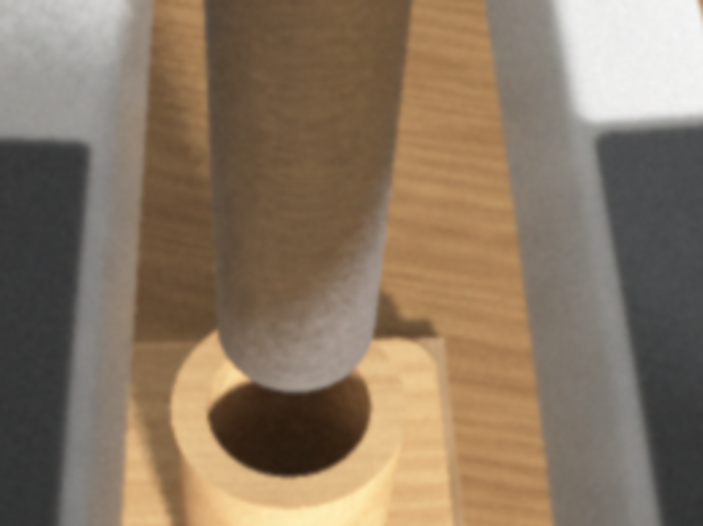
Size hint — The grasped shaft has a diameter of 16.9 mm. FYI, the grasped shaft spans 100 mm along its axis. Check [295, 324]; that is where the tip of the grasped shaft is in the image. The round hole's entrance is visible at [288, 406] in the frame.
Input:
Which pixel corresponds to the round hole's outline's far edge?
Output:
[291, 338]

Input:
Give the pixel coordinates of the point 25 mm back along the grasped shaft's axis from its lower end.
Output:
[300, 200]

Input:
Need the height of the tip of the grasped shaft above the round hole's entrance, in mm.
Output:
21.2

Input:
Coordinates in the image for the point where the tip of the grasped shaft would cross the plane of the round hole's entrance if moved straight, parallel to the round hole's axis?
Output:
[291, 406]

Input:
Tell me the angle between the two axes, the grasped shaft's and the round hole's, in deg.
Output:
0
